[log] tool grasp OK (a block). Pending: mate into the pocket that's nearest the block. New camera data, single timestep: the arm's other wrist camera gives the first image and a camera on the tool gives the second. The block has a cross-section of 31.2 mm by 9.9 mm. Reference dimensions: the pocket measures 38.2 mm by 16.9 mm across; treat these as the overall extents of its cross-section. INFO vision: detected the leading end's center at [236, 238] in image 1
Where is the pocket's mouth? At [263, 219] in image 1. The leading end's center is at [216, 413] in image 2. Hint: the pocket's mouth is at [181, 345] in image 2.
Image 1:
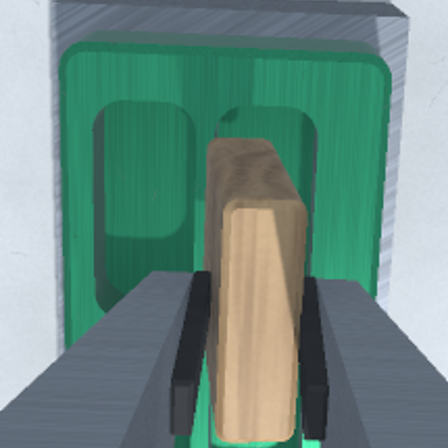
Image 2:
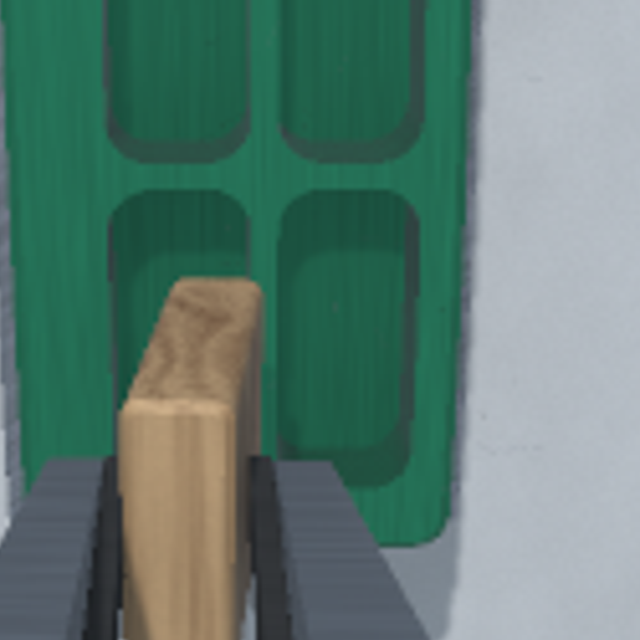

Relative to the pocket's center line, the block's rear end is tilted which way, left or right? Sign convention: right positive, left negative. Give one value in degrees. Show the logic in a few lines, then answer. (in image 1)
Leading end at [236, 238]
30 mm back along its center line: [255, 306]
If it were straight, that would be at [229, 306]
The difference has a component of 25.6 px right
At about 7.96 px/mm, that's 25.6 / 7.96 = 3.2 mm
Its rear end leans asin(3.2 / 30) = 6° that way, so its leading end points left
Answer: 6

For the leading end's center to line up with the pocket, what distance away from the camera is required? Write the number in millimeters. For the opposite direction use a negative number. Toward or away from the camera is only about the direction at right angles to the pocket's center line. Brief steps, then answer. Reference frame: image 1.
Image 1: leading end at [236, 238], pocket at [263, 219]
Image 2: leading end at [216, 413], pocket at [181, 345]
Let g be the gap along the axis, d the offset away from image 1's camera, and s the offset to the right in image 1
s ≈ -4.1 mm
In image 1 it looks 3.0 mm out along the axis: 0.27 g + 0.96 d + 0.04 s = 3.0
In image 2 it looks 7.4 mm out along the axis: 0.33 g - 0.95 d = 7.4
Solving: g = 17.6 mm, d = -1.7 mm
Answer: 1.7

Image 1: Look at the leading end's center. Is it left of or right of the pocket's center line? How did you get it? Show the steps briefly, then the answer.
Leading end at [236, 238], pocket at [263, 219]
Gap along the axis ≈ 17.8 mm
Pushed straight in, it lands at [239, 208]
Its miss has a component of 24.3 px left
Scale that way ≈ 5.98 px/mm
Offset = 24.3 / 5.98 = 4.1 mm
Answer: left

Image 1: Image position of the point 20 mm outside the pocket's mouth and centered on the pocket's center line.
[262, 255]

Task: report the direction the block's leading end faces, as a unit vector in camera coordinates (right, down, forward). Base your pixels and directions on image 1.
[-0.12, -0.32, 0.94]

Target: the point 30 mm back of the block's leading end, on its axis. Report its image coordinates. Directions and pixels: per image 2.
[186, 532]

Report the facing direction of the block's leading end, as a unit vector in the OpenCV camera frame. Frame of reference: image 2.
[0.13, -0.36, 0.93]

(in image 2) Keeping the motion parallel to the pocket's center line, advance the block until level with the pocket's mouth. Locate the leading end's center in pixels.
[214, 359]
